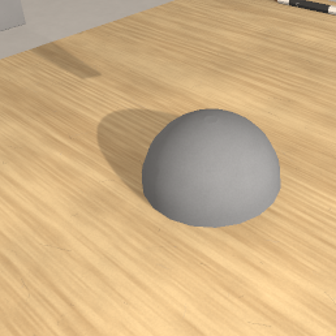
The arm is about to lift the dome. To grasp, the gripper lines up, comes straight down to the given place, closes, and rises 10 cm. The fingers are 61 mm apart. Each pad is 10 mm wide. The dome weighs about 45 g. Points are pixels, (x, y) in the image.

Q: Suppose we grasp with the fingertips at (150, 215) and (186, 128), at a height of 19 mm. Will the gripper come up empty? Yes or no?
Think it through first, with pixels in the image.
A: Way in: a finger hits the dome at (195, 112).
Answer: Yes
